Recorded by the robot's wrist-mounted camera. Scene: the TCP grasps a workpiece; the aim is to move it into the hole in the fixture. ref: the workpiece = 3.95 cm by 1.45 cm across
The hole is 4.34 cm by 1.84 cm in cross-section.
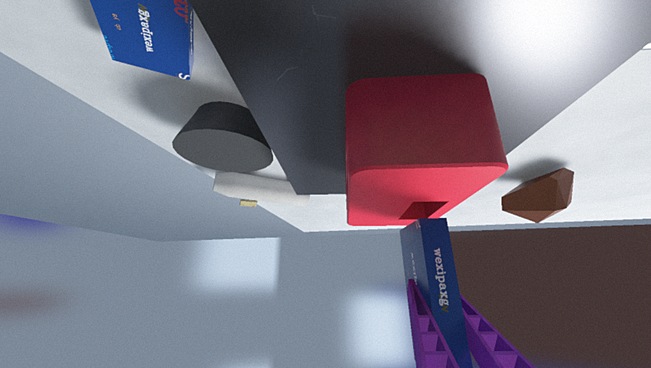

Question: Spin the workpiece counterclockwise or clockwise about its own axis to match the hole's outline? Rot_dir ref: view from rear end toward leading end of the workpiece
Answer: counterclockwise

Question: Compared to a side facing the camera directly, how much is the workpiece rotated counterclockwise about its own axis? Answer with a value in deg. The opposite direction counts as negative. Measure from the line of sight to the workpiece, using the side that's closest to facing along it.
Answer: -20

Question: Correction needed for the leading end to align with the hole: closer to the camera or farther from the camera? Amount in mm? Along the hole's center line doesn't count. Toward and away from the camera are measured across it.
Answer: Hard to tell from this view: probably between 11.0 mm closer and 0.0 mm. I'd look again from closer, or from another side.

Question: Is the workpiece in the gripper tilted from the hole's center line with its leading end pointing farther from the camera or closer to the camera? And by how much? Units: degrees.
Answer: 2 deg closer
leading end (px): (420, 224)
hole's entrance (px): (420, 211)
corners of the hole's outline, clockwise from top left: (413, 201), (449, 201), (425, 219), (397, 219)
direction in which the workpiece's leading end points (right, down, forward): [-0.03, -0.95, 0.32]
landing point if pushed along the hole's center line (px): (418, 212)
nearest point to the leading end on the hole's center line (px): (421, 223)
